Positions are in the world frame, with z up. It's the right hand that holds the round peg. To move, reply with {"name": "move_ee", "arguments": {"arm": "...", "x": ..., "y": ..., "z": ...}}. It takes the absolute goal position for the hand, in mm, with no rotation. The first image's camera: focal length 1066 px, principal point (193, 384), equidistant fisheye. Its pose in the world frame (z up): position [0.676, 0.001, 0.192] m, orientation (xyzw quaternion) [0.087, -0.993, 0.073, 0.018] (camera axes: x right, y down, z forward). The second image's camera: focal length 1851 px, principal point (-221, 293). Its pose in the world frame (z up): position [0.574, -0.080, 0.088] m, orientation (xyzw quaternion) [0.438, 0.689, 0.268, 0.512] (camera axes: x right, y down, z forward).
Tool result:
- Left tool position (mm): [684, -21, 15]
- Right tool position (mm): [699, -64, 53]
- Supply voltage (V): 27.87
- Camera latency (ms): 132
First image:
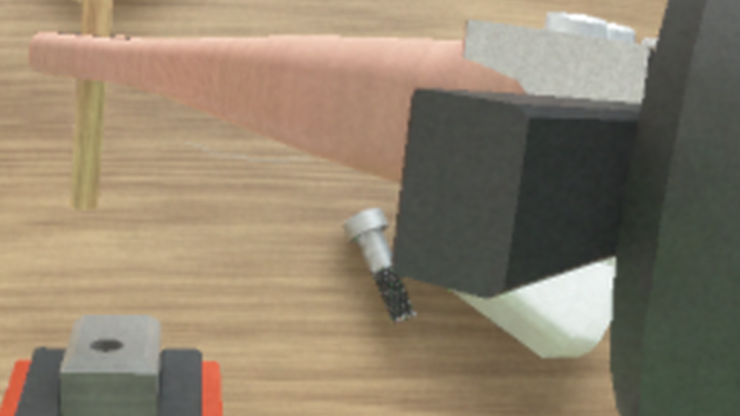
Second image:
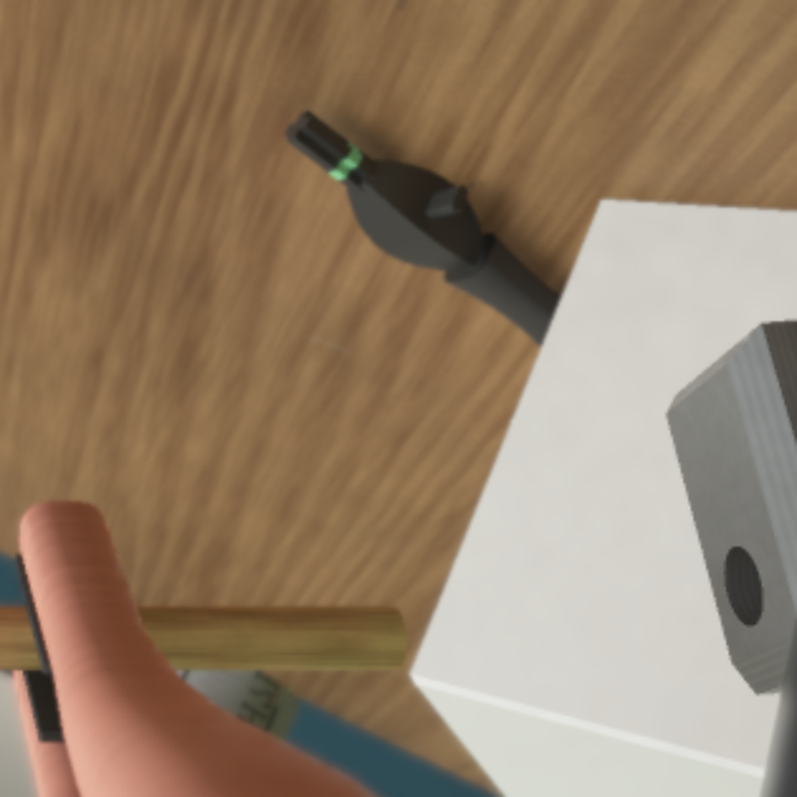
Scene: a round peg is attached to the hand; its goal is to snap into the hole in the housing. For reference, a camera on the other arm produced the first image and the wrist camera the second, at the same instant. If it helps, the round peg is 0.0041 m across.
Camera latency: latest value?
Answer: 132 ms

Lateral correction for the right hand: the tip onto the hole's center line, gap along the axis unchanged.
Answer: {"name": "move_ee", "arguments": {"arm": "right", "x": 696, "y": -65, "z": 52}}
